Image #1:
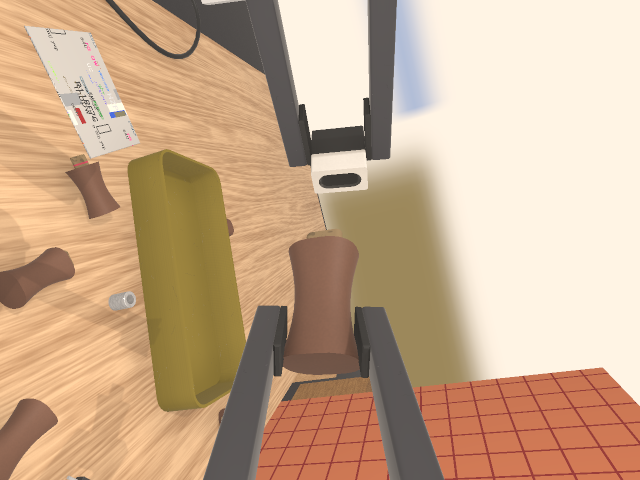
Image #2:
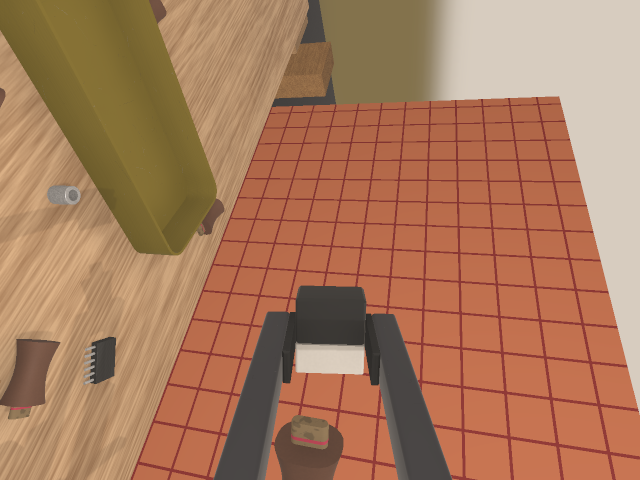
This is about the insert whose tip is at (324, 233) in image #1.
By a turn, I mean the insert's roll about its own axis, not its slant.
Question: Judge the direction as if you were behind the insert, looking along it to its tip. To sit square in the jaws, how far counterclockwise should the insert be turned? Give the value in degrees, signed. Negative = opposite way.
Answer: -18.1
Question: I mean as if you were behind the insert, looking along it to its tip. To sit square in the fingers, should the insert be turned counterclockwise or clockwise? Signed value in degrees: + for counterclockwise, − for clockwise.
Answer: -18.1
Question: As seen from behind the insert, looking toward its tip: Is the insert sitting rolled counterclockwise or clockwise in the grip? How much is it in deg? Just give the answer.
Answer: counterclockwise, 18.1°
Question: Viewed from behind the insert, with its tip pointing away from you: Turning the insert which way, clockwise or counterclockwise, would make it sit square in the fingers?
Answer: clockwise
